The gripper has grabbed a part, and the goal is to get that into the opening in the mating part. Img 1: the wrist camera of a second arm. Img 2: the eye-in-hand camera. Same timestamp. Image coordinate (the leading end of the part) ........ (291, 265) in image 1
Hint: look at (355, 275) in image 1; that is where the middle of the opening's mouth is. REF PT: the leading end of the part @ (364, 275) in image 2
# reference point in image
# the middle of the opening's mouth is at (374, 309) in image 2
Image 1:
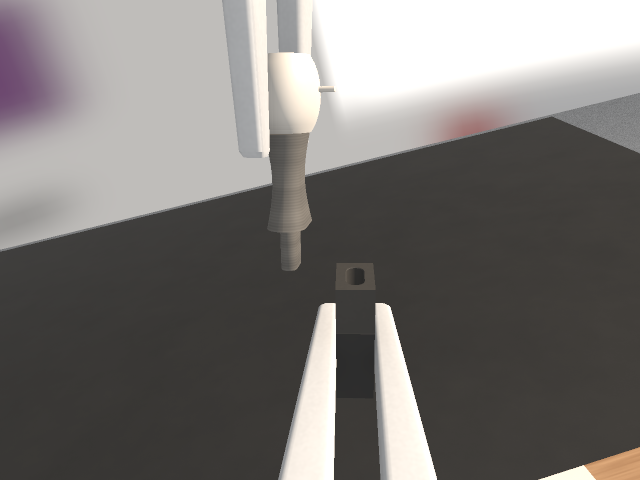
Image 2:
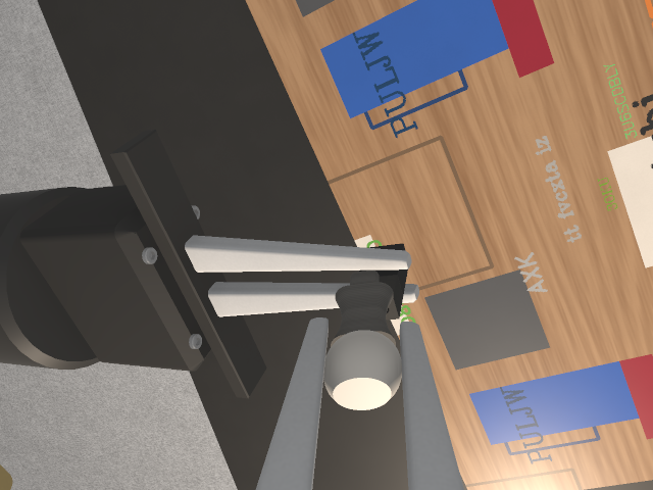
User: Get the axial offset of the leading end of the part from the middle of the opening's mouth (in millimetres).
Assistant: 1.7
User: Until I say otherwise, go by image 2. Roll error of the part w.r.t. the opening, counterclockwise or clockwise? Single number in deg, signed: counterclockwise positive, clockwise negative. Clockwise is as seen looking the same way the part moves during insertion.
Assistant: -6
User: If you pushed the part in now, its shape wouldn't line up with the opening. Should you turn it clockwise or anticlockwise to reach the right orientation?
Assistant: Turn it anticlockwise.
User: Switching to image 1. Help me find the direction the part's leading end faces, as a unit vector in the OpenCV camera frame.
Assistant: [0.02, 0.97, 0.25]
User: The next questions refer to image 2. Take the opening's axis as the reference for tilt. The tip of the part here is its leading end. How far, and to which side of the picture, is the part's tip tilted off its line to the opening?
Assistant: 8° to the left
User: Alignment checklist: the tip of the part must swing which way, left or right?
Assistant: right
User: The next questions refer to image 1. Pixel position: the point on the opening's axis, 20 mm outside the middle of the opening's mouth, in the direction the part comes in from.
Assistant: (355, 172)
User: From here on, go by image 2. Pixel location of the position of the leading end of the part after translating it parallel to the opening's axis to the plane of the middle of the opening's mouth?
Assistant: (365, 271)
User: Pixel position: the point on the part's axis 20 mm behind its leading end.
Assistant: (363, 330)
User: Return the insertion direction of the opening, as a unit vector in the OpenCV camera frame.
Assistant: [0.22, -0.55, 0.80]
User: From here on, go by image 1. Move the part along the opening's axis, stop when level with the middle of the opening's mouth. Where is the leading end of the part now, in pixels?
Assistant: (291, 274)
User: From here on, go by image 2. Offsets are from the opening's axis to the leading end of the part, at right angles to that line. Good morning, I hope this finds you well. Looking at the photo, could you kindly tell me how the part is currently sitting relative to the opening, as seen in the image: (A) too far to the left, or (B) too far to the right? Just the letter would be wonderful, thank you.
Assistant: A
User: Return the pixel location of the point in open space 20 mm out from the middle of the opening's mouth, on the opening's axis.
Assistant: (361, 367)
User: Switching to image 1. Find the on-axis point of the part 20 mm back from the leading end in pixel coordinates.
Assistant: (288, 158)
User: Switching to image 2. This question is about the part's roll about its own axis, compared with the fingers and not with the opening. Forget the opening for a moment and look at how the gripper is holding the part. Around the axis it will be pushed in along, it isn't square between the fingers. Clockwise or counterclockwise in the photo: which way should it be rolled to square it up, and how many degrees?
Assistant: clockwise, 11 degrees
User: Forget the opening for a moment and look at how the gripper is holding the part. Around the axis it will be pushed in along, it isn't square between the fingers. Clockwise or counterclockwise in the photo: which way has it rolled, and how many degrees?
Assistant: counterclockwise, 11 degrees
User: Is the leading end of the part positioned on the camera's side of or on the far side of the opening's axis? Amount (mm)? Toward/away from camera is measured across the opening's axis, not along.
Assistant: 11.1 mm to the camera's side
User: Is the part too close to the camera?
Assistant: Yes.
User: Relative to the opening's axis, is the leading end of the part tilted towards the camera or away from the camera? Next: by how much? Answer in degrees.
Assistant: 4 degrees away
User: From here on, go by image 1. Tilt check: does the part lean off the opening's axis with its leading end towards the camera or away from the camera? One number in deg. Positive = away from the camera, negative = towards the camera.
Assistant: -9
